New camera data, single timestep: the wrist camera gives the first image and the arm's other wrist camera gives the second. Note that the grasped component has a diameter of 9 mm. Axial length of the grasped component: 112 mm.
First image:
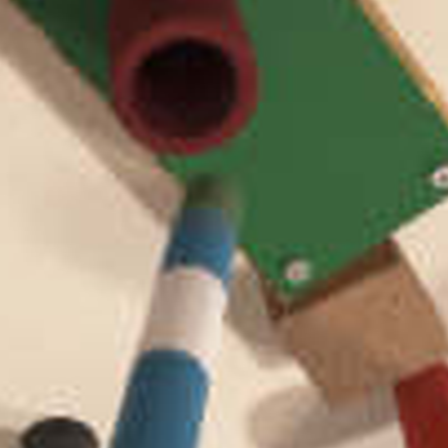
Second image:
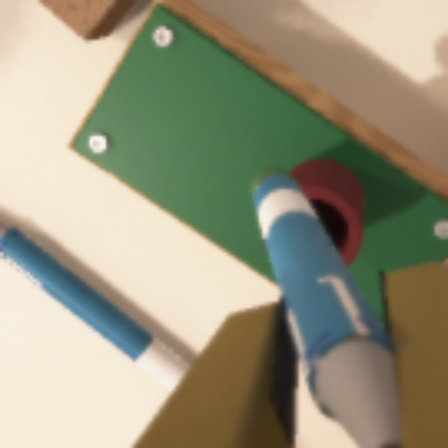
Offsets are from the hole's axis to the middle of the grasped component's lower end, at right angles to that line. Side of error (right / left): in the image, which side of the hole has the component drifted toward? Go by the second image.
Left
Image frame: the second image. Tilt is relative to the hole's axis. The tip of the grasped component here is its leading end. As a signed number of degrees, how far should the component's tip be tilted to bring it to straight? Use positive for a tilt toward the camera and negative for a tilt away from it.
+7°
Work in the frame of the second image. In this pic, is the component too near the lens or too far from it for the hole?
Too near
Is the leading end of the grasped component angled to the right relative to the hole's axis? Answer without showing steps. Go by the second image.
no
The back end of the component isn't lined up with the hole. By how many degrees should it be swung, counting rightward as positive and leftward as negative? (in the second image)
-10°
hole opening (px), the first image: (185, 90)
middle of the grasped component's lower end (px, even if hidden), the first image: (212, 198)
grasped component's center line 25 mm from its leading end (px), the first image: (189, 296)
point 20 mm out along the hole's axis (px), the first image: (196, 156)
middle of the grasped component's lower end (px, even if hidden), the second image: (272, 187)
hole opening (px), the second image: (312, 233)
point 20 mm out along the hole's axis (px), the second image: (304, 265)
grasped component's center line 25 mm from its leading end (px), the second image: (285, 214)
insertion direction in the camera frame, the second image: [0.08, -0.26, 0.96]
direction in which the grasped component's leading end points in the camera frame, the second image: [-0.12, -0.21, 0.97]
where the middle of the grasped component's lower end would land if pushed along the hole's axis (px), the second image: (276, 178)
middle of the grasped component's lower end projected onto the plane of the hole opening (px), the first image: (207, 174)
